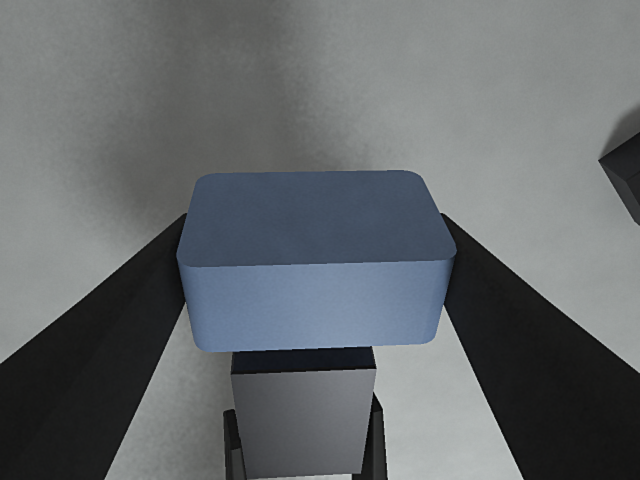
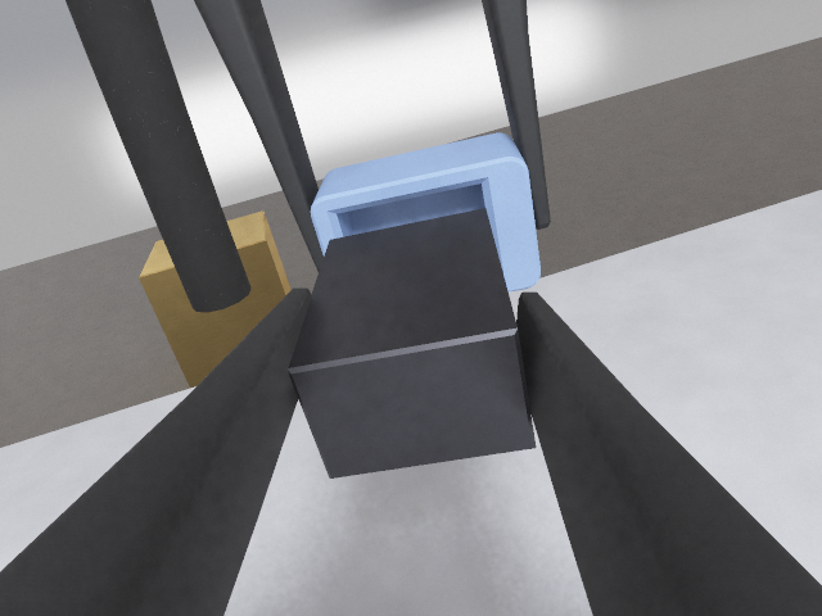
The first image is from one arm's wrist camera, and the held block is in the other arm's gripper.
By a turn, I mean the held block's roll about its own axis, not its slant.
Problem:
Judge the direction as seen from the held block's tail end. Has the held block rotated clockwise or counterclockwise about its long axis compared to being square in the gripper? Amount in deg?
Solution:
Counterclockwise, 13.1 degrees
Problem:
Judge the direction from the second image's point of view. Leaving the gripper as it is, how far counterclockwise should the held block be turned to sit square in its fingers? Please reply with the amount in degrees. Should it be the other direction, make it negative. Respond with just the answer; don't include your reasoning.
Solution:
-13.1
